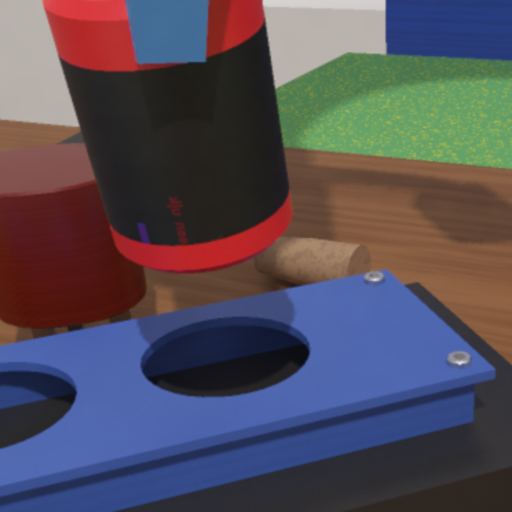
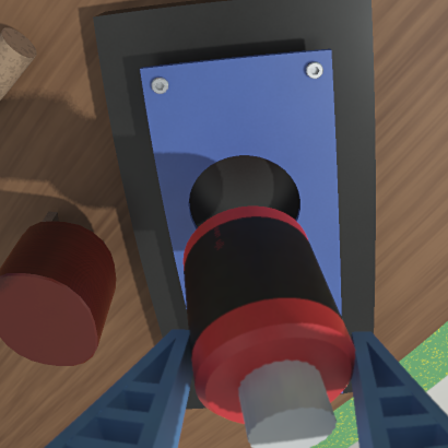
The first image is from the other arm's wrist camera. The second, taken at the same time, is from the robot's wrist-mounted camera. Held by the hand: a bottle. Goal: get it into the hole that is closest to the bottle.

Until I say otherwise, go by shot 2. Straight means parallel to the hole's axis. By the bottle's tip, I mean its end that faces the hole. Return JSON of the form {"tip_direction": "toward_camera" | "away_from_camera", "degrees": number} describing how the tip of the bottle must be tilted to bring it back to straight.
{"tip_direction": "away_from_camera", "degrees": 5}
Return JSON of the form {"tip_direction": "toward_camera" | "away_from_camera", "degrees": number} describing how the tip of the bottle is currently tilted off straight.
{"tip_direction": "toward_camera", "degrees": 5}
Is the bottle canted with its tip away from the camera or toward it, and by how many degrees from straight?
Tip toward the camera, 5°
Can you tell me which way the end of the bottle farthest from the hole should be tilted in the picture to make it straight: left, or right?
Left
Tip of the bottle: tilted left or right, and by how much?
Left by 7°
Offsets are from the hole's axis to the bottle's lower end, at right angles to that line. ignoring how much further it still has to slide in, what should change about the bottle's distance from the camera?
make it closer
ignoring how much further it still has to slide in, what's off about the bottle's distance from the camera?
it's too far
